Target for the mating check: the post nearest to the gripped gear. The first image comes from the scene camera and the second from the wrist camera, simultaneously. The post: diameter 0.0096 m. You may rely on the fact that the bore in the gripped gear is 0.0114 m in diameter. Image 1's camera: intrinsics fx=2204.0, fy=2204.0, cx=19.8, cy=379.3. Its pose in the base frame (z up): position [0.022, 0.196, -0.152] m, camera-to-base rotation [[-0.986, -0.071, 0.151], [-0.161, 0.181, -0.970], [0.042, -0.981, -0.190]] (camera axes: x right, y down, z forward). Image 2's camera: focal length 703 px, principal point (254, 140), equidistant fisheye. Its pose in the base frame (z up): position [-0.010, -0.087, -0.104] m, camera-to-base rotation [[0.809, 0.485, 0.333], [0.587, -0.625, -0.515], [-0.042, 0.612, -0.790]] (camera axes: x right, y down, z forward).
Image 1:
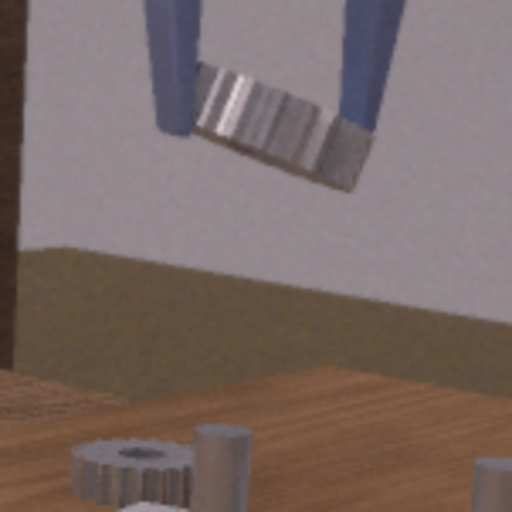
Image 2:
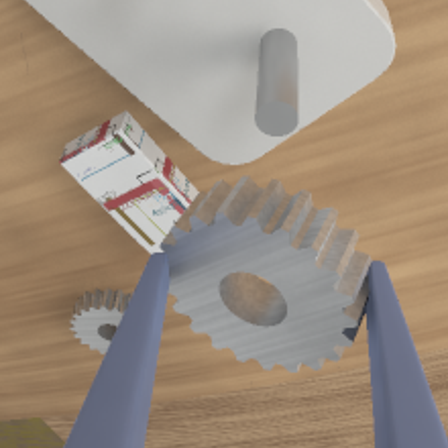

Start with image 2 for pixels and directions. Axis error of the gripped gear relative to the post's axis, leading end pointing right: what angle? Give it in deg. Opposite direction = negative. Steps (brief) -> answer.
Leading end at (275, 261)
10 mm back along its center line: (251, 302)
If it were straight, that would be at (273, 308)
The difference has a component of 22.7 px left
At about 6.54 px/mm, that's 22.7 / 6.54 = 3.5 mm
Its back end leans asin(3.5 / 10) = 20° that way, so its leading end points right
Final answer: 20
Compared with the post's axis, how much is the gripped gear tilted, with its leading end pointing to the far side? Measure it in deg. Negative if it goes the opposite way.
4
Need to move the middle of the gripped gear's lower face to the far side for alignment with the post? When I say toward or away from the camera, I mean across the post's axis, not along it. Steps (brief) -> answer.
Image 2: leading end at (275, 261), post at (276, 119)
Image 1: leading end at (254, 153), post at (223, 430)
Let g be the gap along the axis, d the offset away from image 2's camera, and s the offset to the right in image 2
s ≈ 0.5 mm
In image 2 it looks 23.1 mm out along the axis: 0.59 g + 0.81 d = 23.1
In image 1 it looks 44.1 mm out along the axis: 0.98 g + 0.18 d - 0.11 s = 44.1
Solving: g = 46.0 mm, d = -5.0 mm
Final answer: yes
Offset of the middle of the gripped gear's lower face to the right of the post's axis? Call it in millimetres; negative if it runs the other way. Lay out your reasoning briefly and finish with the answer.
Leading end at (275, 261), post at (276, 119)
Gap along the axis ≈ 46.0 mm
Pushed straight on, it lands at (279, 100)
Its miss has a component of 2.3 px right
Scale that way ≈ 4.64 px/mm
Offset = 2.3 / 4.64 = 0.5 mm
Final answer: 0.5
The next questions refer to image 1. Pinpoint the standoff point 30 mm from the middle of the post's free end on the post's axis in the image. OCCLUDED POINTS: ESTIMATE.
(234, 249)
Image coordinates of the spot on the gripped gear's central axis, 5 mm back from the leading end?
(266, 124)
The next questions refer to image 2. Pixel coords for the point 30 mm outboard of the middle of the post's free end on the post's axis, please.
(273, 215)
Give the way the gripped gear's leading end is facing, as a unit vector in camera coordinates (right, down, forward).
[0.39, -0.52, 0.76]
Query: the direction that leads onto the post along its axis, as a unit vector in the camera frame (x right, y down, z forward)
[0.04, -0.61, 0.79]
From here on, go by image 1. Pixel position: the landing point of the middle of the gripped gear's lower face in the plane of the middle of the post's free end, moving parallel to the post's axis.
(237, 436)
